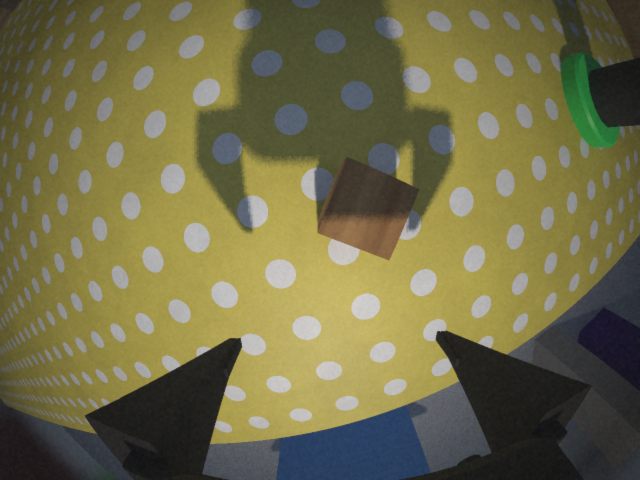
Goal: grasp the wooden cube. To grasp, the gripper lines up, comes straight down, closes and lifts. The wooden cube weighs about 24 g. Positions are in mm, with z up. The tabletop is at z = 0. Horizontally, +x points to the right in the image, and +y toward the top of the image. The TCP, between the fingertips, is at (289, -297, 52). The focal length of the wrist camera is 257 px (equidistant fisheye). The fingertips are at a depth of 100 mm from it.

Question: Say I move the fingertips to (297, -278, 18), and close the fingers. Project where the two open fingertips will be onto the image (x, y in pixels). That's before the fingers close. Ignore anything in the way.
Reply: (270, 273) and (429, 269)

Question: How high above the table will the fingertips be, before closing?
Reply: 18 mm

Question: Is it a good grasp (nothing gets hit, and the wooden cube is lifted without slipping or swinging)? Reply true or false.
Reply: false

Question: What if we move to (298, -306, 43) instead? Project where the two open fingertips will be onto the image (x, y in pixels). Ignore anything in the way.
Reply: (268, 346) and (442, 337)

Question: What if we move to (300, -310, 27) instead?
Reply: (276, 336) and (431, 329)

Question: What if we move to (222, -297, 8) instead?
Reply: (163, 293) and (290, 298)

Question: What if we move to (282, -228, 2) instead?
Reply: (245, 175) and (399, 173)

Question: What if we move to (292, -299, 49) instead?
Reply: (252, 341) and (439, 333)

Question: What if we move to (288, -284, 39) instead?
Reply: (243, 301) and (427, 296)
